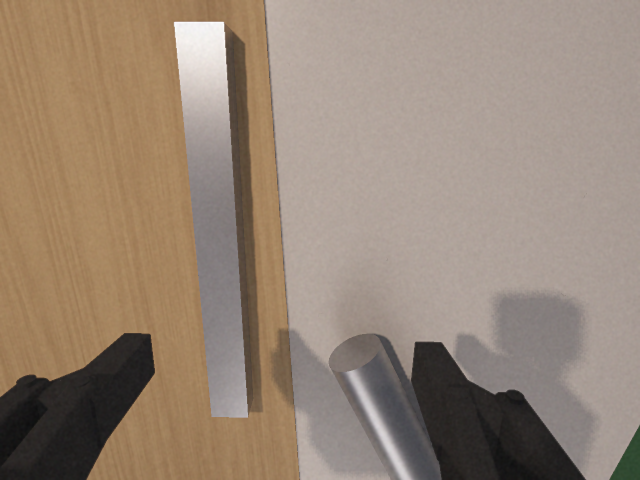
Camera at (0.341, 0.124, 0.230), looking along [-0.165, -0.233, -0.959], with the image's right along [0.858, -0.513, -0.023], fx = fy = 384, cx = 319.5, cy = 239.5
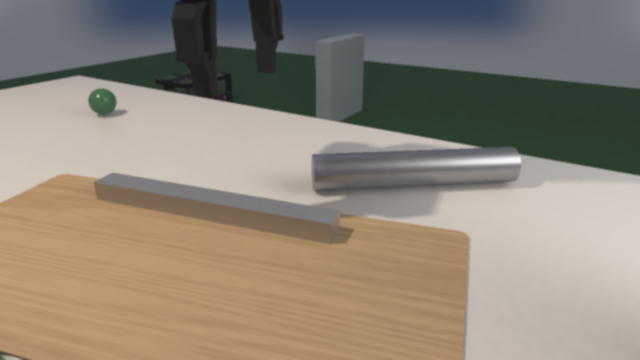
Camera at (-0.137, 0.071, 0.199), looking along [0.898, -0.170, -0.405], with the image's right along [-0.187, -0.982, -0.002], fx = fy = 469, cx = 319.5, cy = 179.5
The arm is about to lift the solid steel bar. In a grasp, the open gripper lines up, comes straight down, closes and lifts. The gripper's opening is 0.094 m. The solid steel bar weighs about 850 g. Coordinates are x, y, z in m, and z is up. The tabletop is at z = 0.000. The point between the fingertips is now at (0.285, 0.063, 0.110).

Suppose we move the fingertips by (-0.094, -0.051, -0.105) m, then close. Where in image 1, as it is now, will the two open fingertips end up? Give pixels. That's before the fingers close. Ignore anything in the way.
(158, 382) and (293, 386)

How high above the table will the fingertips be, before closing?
0.005 m

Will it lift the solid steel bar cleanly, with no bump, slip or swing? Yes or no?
No

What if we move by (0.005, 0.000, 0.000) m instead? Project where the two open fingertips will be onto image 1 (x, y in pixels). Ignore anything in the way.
(164, 347) and (426, 355)

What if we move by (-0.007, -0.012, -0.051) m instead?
(200, 320) and (388, 325)

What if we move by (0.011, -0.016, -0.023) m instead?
(220, 339) and (442, 346)

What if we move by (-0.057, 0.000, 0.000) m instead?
(36, 418) and (278, 426)
